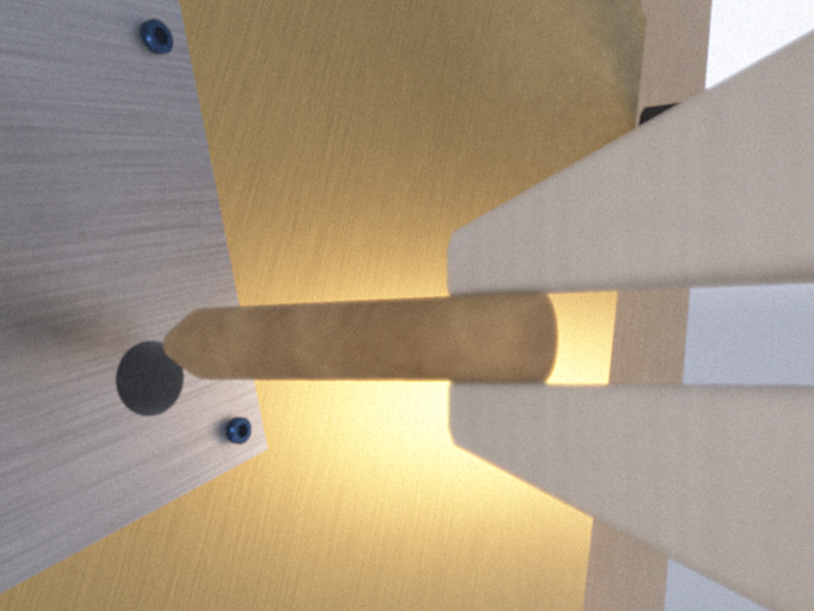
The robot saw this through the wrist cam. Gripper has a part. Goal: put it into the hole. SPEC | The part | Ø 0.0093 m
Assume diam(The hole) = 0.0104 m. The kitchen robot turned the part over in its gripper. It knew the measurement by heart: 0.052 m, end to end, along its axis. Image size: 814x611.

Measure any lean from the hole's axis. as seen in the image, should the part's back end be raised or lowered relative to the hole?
it should be lowered.

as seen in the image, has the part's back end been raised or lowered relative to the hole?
it's been raised.

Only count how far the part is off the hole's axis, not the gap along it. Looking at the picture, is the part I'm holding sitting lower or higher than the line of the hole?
higher
